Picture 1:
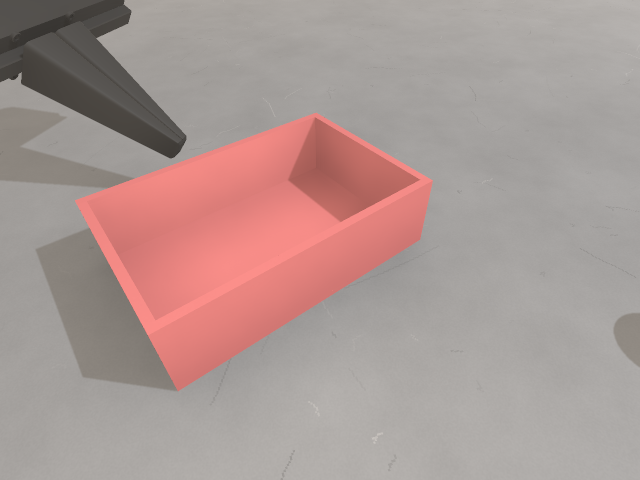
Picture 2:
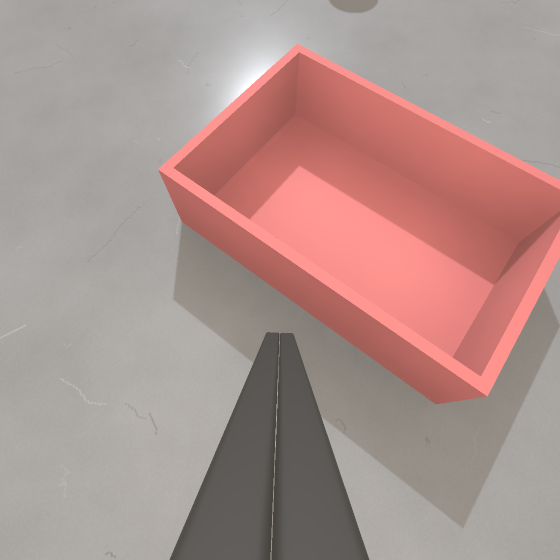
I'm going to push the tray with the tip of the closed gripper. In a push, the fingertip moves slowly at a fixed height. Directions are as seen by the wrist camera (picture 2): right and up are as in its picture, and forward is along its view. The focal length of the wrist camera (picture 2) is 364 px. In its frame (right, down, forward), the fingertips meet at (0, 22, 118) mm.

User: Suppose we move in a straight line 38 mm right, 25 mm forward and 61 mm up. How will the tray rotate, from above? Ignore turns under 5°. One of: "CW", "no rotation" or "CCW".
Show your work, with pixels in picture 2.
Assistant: The push goes from (279, 347) to (375, 180).
In picture 2, it goes mostly up.
The center of mass is at (358, 217). Projected to the push's height, it's at (367, 193).
The push's line passes through the center of mass.
Pushing up, through the center of mass, slides it with almost no turn.
Answer: no rotation
